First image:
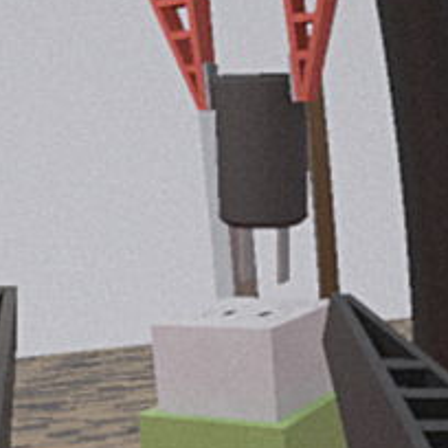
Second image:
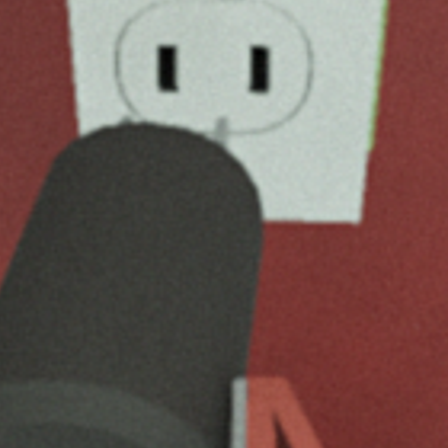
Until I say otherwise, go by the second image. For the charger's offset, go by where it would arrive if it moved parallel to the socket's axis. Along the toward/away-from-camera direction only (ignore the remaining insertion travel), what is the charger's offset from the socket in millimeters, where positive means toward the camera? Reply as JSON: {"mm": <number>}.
{"mm": -5.4}

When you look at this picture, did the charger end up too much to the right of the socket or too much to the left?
left

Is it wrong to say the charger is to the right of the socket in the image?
Yes

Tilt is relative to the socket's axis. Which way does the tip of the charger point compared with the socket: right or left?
Right

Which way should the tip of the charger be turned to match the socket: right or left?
Left
